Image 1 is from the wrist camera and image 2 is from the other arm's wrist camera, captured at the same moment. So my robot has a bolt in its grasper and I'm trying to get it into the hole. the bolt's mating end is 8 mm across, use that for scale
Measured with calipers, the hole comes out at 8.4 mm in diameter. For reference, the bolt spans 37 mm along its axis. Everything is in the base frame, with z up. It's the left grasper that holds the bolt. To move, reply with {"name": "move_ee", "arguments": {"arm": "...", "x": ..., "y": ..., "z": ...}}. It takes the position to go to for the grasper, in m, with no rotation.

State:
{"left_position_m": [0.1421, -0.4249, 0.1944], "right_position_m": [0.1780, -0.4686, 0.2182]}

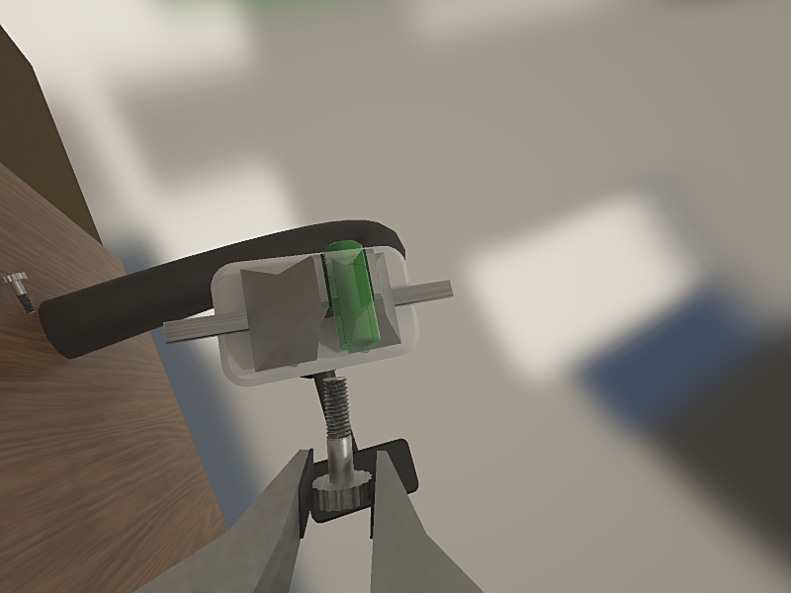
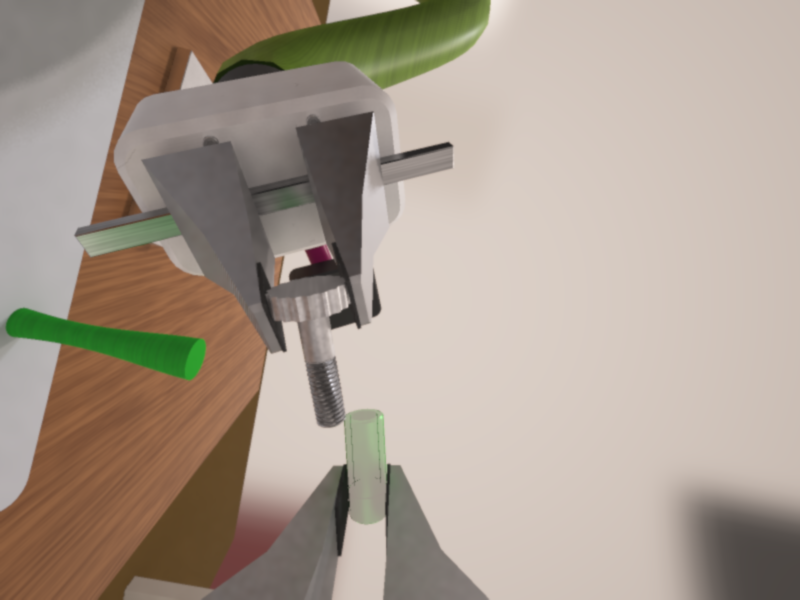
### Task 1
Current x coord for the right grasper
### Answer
0.1780 m
